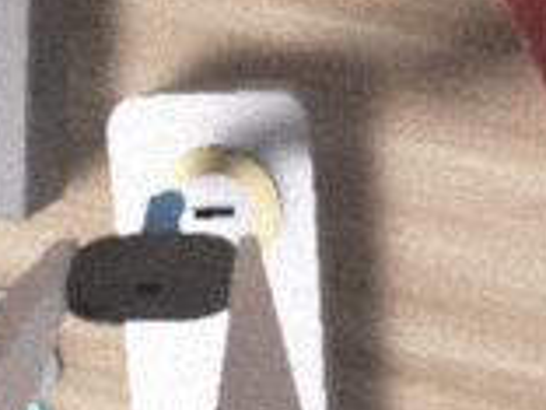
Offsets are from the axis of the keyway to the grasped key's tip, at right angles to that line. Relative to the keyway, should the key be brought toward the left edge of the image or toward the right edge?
It should be brought toward the right edge.
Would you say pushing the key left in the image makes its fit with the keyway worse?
Yes
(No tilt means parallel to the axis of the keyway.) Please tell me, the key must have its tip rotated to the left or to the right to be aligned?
To the right.
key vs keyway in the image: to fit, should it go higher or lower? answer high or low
low
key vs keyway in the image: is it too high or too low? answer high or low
high
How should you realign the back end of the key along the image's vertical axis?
Tilt it up
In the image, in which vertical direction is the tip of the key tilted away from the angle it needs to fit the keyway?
Up
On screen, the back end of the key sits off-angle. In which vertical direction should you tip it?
Up
